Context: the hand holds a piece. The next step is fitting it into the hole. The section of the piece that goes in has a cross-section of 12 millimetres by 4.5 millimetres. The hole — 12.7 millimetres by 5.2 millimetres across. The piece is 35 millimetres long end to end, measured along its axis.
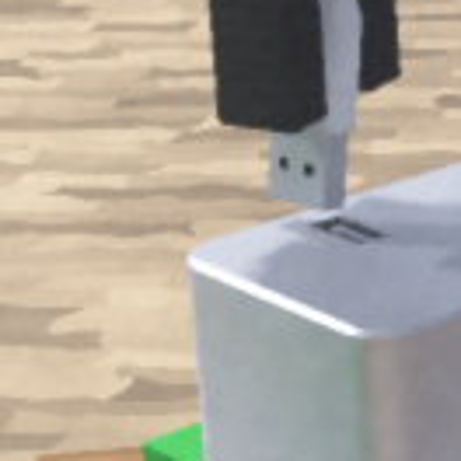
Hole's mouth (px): [348, 230]
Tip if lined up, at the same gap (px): [346, 204]
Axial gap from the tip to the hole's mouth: 4 mm
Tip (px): [305, 201]
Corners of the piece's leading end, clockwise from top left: [266, 195], [288, 191], [345, 207], [323, 212]
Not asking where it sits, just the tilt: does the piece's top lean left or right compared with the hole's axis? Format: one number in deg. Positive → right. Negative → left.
7
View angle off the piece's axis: 75°
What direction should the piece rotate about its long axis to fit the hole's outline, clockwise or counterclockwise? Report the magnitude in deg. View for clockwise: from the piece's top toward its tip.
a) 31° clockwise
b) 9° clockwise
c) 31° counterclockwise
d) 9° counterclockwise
b
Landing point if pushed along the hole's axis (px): [307, 227]
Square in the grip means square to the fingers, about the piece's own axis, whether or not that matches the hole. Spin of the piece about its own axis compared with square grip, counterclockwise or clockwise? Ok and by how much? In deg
13° clockwise
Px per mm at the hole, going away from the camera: 2.3
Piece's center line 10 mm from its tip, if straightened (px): [300, 138]
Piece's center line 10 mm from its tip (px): [309, 136]
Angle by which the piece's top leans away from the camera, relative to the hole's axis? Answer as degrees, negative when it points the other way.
4
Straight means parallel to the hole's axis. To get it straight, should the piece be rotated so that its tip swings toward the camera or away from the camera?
Away from the camera
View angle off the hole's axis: 70°
